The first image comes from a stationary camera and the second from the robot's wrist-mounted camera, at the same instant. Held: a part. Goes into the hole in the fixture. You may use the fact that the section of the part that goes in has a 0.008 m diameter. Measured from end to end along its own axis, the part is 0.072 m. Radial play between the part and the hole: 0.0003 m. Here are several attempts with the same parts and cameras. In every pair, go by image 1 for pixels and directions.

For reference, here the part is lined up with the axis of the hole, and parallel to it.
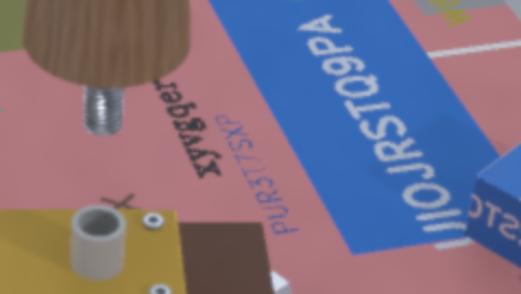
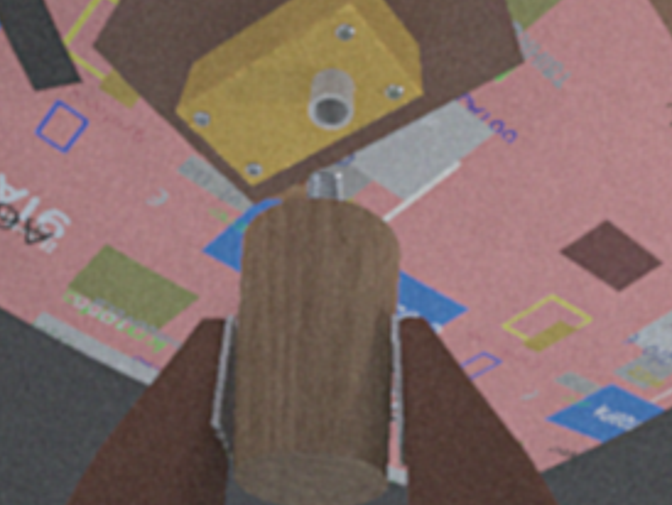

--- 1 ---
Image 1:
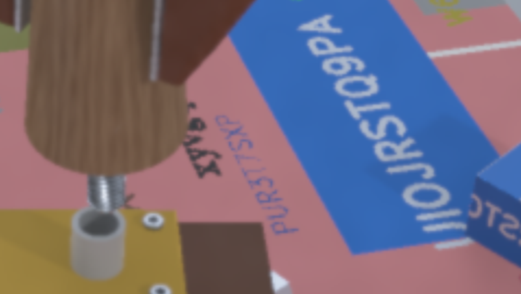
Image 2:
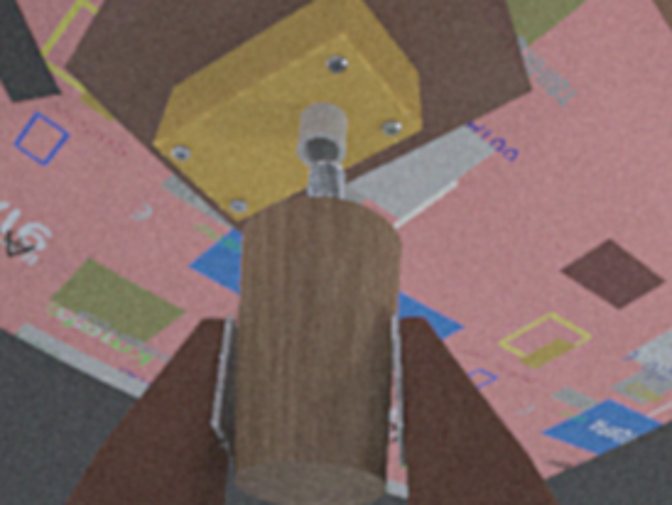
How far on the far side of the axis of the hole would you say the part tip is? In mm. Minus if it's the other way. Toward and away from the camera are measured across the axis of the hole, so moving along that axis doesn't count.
-1
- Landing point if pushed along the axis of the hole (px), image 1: (105, 226)
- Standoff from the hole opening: 7 mm

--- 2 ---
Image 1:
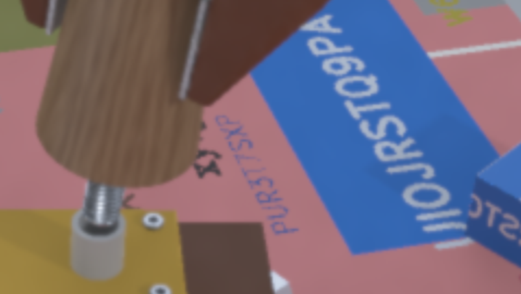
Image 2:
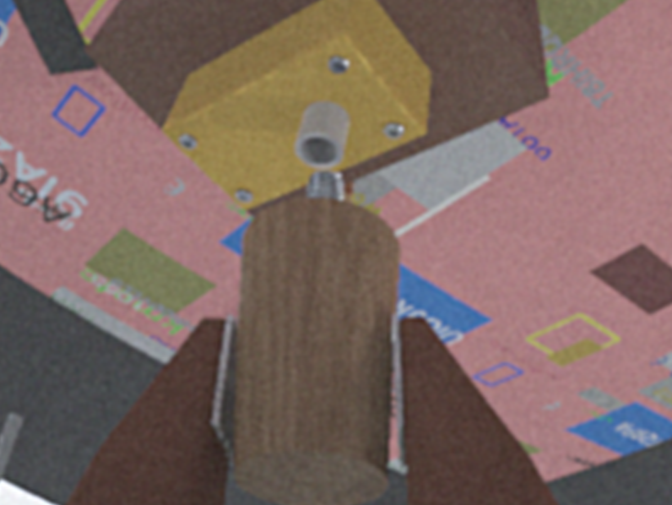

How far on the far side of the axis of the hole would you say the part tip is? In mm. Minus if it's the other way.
-4
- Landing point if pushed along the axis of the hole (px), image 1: (99, 236)
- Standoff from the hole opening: 6 mm
